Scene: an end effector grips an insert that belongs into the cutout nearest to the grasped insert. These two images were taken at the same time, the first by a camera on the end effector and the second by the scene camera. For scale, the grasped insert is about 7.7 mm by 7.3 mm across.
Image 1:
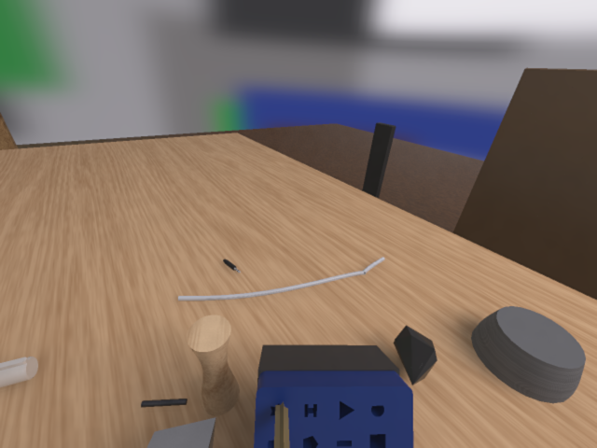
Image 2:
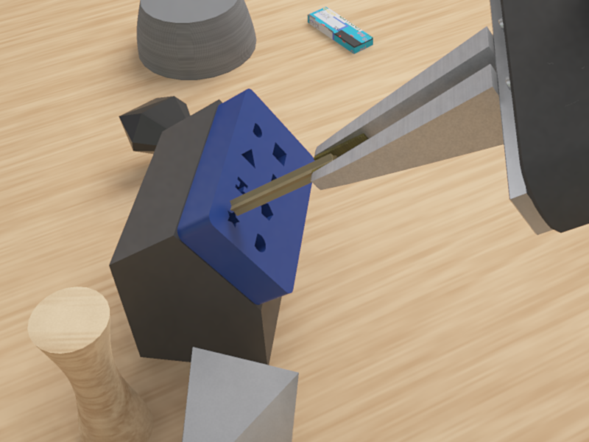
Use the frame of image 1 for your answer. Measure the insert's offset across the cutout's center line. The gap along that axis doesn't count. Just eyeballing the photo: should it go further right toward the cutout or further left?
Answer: It should go further left.
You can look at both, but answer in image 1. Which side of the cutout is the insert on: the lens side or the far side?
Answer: the lens side
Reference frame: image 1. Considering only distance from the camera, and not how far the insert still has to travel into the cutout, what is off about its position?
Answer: It is too close to the camera
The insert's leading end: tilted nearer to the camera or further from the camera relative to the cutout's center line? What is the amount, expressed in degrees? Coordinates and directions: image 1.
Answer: 0°
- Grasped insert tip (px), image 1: [281, 408]
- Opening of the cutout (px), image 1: [276, 411]
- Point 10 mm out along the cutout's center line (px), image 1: [276, 422]
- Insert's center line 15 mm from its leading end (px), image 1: [281, 426]
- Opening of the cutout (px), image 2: [233, 218]
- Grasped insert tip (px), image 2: [234, 207]
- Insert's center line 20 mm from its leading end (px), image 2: [268, 192]
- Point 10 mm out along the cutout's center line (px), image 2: [249, 210]
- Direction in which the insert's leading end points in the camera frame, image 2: [-0.79, 0.33, 0.52]
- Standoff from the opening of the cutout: 2.7 mm
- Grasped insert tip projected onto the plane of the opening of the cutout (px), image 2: [230, 210]
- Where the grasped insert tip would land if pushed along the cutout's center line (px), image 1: [281, 405]
